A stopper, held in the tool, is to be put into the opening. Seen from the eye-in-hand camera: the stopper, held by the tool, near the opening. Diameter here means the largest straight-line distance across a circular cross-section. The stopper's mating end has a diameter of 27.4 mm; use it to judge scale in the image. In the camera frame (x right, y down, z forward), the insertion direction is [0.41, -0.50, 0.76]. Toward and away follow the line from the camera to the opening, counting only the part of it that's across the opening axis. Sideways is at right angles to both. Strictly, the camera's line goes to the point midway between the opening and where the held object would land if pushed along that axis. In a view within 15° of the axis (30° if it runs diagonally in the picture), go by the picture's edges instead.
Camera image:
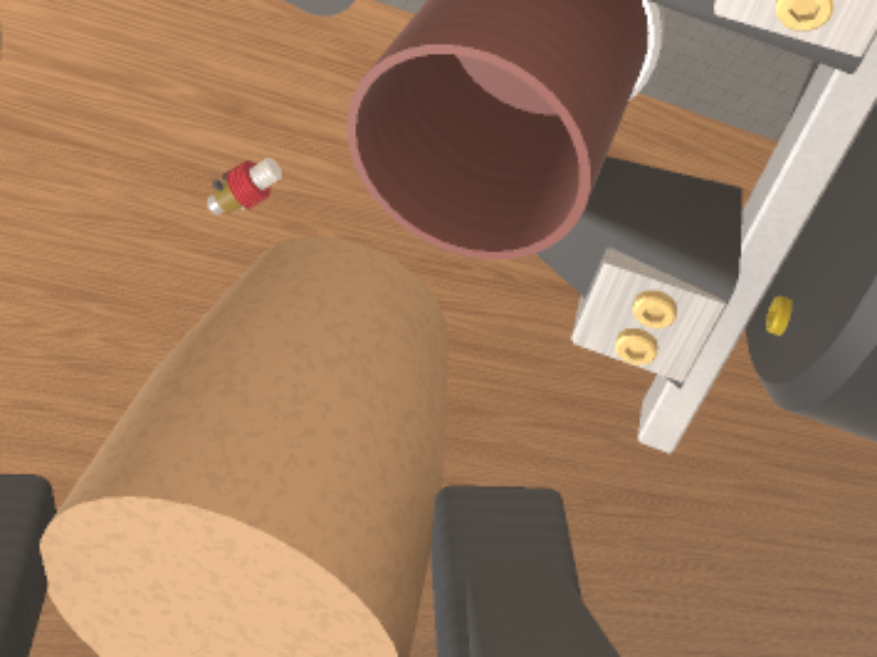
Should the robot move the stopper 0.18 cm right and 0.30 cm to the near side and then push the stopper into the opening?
Not yet. Swing the stopper's rear end 7.0° left and 3.2° to the far side, pivoting on its leading end. Then make that move, and guide it straight in.

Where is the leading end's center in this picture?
(343, 320)

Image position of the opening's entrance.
(463, 157)

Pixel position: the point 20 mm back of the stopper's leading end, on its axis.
(274, 485)

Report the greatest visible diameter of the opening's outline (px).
236

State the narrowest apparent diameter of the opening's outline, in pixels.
180

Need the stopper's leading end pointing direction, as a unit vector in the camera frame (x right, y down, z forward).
[0.29, -0.52, 0.80]

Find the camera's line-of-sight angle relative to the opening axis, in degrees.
39.8

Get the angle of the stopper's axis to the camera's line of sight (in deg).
47.9

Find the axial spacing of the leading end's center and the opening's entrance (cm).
2.78

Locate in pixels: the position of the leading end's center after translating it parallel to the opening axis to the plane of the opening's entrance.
(439, 166)
